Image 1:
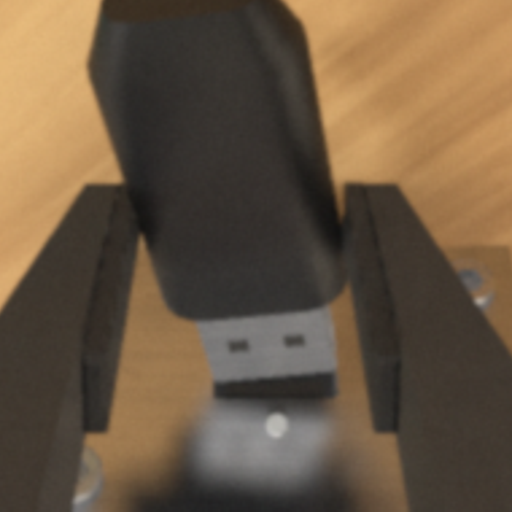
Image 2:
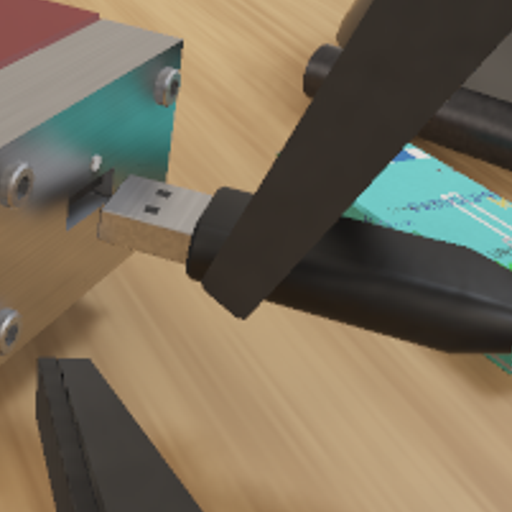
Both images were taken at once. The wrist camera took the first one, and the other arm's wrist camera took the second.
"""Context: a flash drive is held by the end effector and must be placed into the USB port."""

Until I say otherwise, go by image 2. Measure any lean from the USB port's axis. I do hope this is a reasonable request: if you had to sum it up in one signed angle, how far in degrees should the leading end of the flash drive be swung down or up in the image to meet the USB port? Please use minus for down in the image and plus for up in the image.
+4°
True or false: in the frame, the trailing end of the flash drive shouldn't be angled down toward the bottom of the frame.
False
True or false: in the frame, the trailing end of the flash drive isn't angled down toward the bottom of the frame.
True
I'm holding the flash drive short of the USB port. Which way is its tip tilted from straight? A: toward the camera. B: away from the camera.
A
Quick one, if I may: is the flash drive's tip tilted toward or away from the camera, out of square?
Toward
